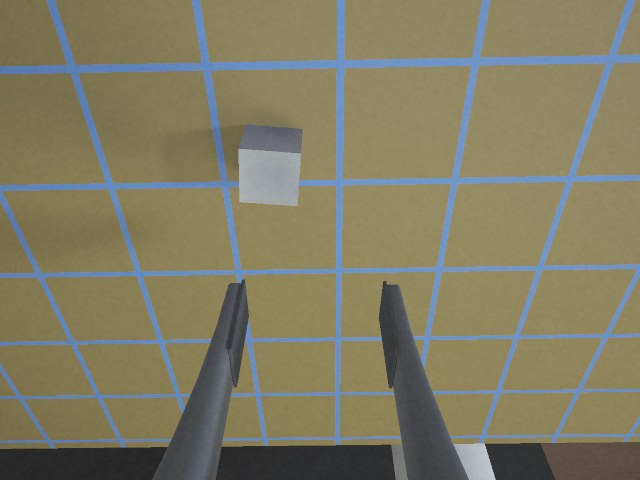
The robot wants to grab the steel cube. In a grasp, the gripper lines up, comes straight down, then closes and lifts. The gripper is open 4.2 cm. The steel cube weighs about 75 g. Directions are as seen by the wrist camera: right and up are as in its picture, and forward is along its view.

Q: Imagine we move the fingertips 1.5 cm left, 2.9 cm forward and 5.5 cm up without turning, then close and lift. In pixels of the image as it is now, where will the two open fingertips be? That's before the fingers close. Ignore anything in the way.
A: (219, 142) and (330, 143)

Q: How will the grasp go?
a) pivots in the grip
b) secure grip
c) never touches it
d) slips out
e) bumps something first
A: b
